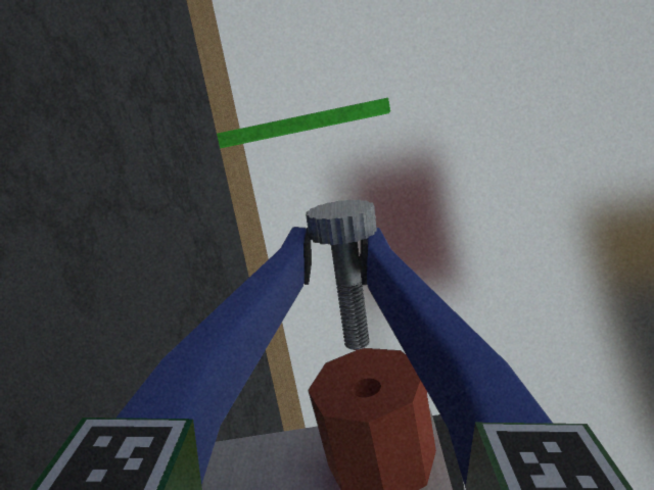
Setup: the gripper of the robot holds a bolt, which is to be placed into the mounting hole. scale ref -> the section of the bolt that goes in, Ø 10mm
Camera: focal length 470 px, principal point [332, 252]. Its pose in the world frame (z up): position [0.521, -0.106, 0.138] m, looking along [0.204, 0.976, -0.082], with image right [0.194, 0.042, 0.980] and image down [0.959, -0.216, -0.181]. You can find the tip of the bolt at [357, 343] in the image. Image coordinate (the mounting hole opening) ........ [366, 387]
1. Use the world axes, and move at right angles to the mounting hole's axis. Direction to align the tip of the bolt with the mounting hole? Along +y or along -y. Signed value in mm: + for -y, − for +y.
4.3
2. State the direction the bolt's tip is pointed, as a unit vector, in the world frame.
[0.99, 0.13, -0.07]
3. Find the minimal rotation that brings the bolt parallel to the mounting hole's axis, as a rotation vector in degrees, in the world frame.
[1, -4, 2]
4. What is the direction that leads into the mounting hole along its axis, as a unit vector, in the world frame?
[0.99, 0.17, 0.00]
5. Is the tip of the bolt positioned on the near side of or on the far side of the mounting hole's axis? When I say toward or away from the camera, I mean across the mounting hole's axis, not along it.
far side
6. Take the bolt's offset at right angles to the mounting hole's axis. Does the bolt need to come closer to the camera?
Yes.
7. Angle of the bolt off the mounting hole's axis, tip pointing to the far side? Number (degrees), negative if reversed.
-2
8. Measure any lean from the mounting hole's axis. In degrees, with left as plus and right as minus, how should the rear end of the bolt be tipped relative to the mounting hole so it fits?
+4°
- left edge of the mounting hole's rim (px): [352, 390]
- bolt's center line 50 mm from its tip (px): [341, 219]
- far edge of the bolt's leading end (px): [355, 337]
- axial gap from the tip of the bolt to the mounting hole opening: 17.7 mm
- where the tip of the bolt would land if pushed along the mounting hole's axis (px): [365, 380]
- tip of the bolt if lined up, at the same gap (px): [358, 349]
